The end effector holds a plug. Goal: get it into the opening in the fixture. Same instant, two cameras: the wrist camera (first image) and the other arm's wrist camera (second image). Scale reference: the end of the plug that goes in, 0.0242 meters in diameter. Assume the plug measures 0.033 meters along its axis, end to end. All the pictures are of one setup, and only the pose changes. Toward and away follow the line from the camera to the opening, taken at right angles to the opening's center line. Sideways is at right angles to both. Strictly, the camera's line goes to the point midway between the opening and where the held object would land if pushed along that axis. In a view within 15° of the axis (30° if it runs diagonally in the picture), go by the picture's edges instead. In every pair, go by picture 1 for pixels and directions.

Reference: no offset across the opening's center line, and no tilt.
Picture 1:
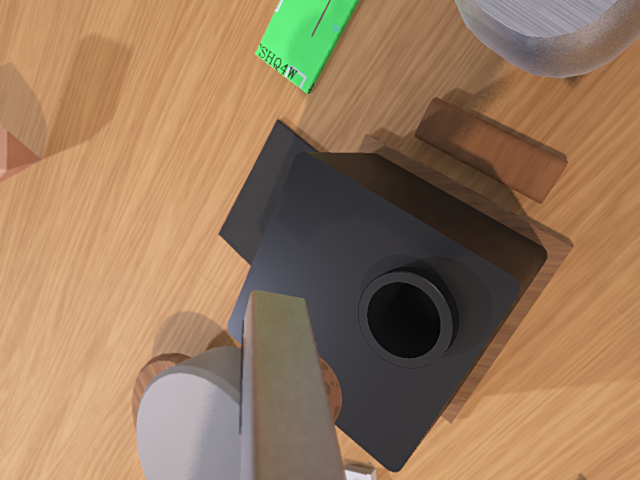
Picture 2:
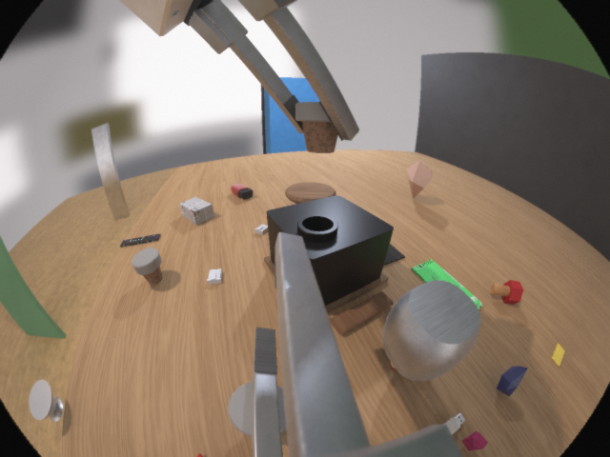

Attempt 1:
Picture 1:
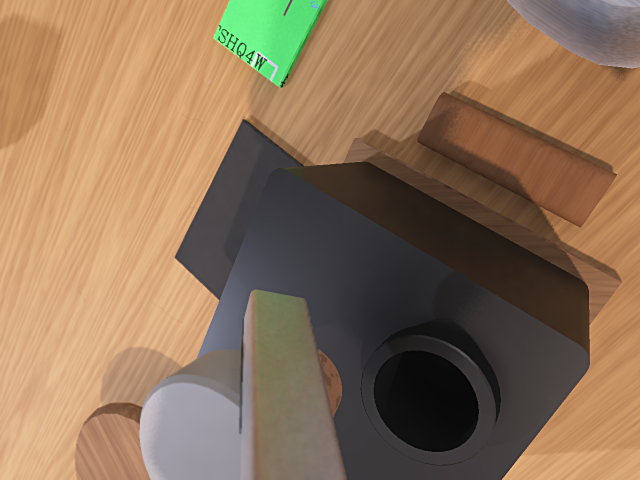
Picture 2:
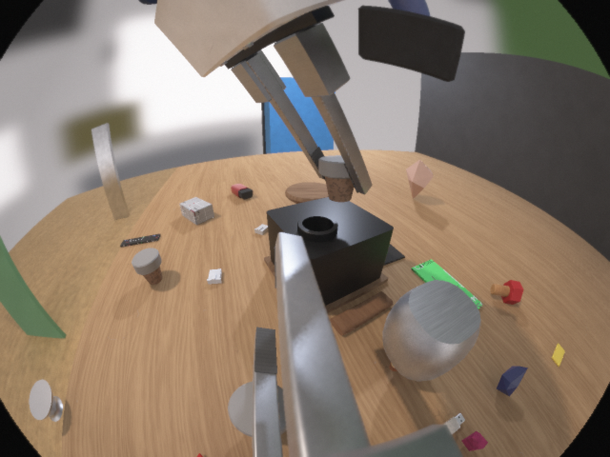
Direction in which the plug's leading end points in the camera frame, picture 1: [0.48, -0.23, 0.85]

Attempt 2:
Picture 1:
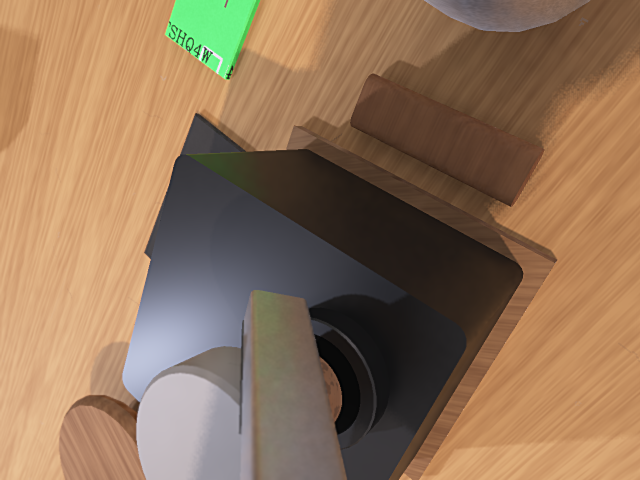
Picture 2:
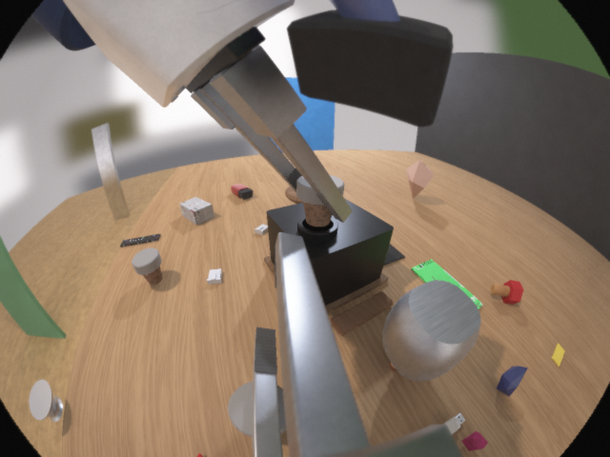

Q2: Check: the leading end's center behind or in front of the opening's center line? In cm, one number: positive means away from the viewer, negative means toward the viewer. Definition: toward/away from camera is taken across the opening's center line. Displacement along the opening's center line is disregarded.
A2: 0.01
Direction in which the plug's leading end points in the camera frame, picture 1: [0.53, -0.14, 0.84]
